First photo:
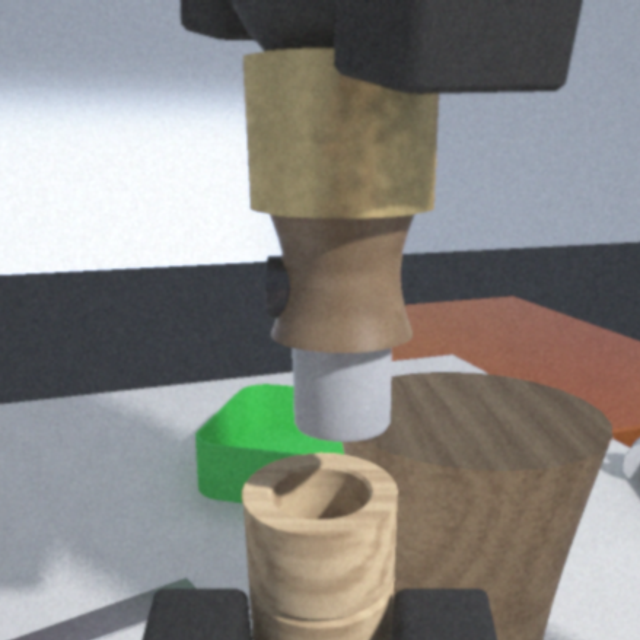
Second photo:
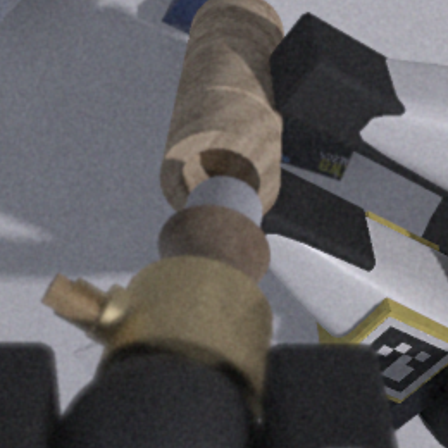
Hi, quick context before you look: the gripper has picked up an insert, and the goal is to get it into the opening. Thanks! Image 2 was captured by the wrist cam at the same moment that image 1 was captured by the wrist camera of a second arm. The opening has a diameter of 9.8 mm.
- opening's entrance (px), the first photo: x=320, y=490
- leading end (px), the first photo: x=342, y=424
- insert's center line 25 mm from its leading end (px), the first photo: x=341, y=141
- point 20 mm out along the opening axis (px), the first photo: x=317, y=295
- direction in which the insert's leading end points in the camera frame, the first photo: [0.00, 0.92, 0.38]
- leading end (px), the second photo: x=225, y=206
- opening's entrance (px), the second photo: x=219, y=181
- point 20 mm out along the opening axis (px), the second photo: x=206, y=289
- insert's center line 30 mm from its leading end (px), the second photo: x=178, y=391
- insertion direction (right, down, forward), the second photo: [0.09, -0.58, 0.81]
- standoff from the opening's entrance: 7.4 mm
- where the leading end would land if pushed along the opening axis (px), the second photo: x=229, y=170
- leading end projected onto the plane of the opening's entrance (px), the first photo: x=342, y=490

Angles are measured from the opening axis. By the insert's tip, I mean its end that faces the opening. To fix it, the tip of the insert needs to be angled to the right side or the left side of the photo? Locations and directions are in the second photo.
It needs to be angled to the left side.

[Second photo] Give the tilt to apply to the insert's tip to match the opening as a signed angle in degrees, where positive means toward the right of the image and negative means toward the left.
-5°

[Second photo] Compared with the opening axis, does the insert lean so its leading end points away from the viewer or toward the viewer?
away

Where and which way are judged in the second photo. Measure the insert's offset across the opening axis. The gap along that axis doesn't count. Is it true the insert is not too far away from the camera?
Yes

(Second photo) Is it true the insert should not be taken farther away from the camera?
No
